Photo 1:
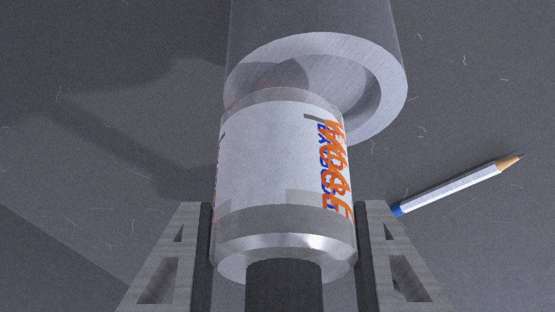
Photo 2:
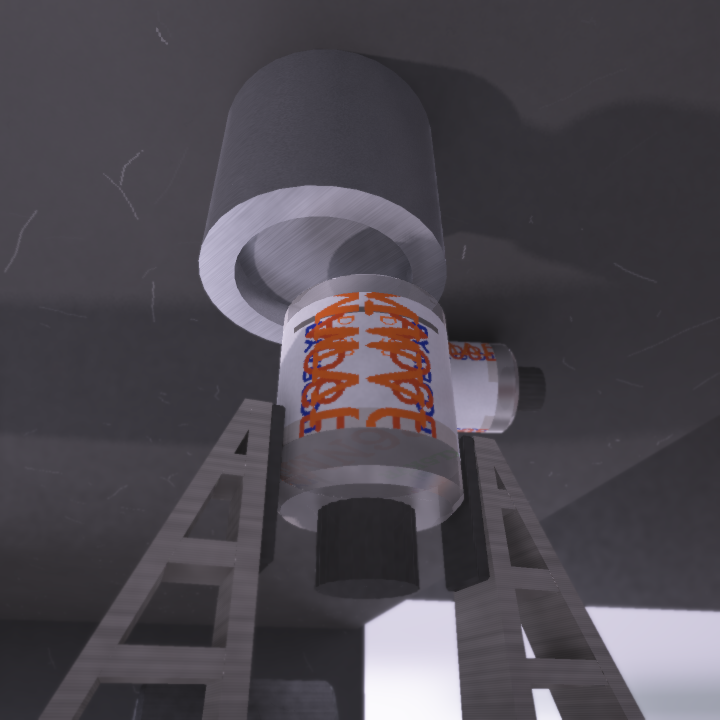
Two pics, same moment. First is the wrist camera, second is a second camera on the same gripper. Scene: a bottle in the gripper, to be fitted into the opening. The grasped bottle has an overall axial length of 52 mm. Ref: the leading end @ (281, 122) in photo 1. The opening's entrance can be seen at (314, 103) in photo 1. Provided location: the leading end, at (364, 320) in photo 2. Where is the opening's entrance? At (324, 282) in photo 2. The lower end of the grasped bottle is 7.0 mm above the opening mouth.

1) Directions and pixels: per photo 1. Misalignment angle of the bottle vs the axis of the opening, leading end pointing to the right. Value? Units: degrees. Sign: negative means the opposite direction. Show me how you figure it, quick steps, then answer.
Leading end at (281, 122)
30 mm back along its center line: (283, 226)
If it were straight, that would be at (283, 226)
The difference has a component of 0.0 px to the right
At about 4.32 px/mm, that's 0.0 / 4.32 = 0.0 mm
Its rear end leans asin(0.0 / 30) = 0° that way
So: 0
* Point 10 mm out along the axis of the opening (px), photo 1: (316, 132)
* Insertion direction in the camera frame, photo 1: [0.00, -0.84, 0.54]
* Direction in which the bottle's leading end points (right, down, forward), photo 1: [0.00, -0.84, 0.54]
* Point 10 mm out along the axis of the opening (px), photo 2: (322, 321)
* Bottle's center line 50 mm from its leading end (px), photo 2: (367, 575)
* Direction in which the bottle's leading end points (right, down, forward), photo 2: [0.00, -0.84, 0.54]
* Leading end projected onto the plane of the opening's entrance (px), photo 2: (364, 293)
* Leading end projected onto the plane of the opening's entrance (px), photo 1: (281, 102)
